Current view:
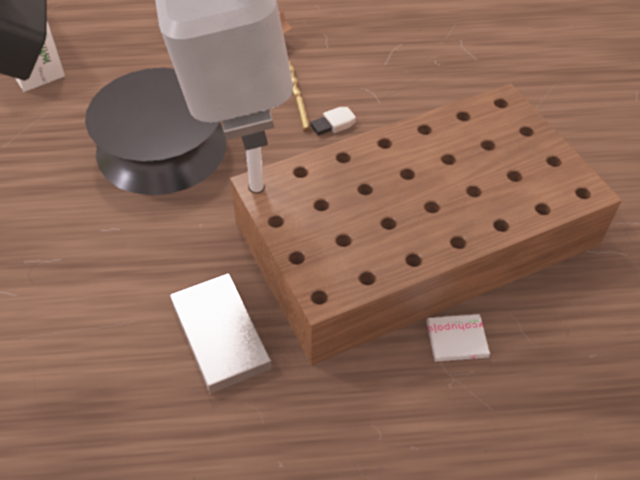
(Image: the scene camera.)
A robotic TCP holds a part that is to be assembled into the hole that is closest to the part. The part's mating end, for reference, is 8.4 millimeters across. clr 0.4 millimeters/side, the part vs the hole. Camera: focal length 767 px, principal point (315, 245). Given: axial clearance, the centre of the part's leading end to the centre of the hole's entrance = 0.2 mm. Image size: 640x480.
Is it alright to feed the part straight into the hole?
Yes. It's lined up and straight, so push it straight in.
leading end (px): (256, 187)
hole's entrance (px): (256, 187)
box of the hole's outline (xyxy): [248, 181, 264, 192]
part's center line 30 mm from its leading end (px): (253, 152)
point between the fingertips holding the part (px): (252, 129)
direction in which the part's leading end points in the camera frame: [0.00, 0.61, 0.79]
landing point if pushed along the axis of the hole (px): (256, 187)
